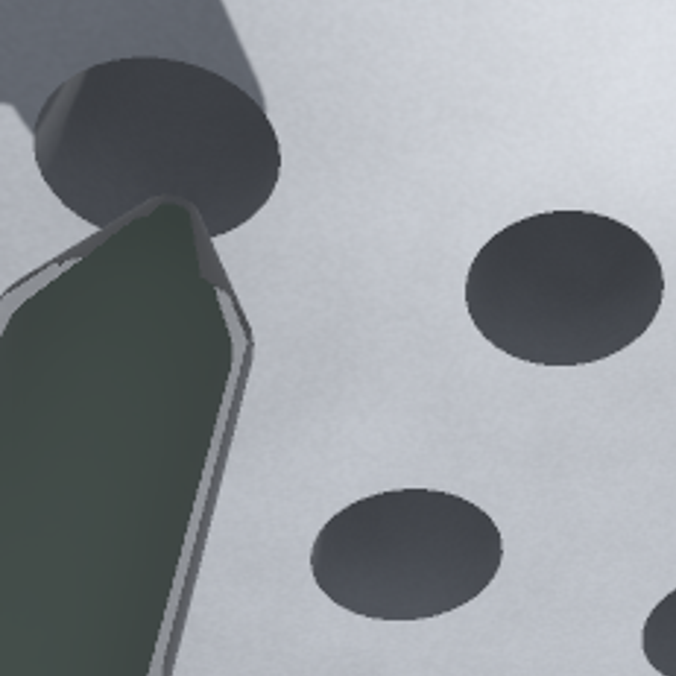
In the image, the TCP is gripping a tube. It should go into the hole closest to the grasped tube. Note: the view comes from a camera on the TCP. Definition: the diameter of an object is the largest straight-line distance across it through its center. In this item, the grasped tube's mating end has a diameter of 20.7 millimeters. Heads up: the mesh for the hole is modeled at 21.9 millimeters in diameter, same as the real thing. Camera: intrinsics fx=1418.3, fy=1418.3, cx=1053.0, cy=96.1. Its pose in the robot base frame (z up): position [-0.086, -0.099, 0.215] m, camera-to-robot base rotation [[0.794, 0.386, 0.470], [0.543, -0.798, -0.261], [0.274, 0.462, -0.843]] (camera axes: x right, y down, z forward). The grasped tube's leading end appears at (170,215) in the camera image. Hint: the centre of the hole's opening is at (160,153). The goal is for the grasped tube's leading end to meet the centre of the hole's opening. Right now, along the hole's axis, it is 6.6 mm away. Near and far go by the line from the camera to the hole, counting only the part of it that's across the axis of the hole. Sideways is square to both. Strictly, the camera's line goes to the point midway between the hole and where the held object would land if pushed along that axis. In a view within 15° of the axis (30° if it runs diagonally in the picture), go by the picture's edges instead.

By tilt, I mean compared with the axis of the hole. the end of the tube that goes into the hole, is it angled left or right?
left
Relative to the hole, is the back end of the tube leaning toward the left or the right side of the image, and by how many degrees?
Toward the right side, 3 degrees
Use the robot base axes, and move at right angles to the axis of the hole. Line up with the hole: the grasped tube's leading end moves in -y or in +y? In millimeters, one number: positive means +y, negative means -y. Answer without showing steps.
2.2
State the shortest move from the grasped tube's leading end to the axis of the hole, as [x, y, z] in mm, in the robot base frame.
[-3.2, 2.2, 0.0]
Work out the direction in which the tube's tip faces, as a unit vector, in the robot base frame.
[-0.06, 0.09, -0.99]
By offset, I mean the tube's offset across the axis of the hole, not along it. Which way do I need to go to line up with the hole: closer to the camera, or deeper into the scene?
Closer to the camera.
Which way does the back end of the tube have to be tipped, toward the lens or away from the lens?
Toward the lens
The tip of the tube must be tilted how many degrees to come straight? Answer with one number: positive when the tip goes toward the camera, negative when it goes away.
-5°
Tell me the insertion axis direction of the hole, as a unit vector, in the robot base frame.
[0.00, 0.00, -1.00]
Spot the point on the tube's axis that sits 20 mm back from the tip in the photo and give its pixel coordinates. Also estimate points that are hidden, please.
(119,355)
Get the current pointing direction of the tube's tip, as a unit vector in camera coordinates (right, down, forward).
[-0.27, -0.56, 0.79]
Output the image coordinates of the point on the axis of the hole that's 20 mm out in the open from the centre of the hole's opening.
(103,263)
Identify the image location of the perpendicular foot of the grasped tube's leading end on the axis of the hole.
(143,186)
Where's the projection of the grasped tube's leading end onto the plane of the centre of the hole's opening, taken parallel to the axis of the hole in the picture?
(186,181)
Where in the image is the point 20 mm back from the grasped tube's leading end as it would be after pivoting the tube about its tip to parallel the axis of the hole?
(112,336)
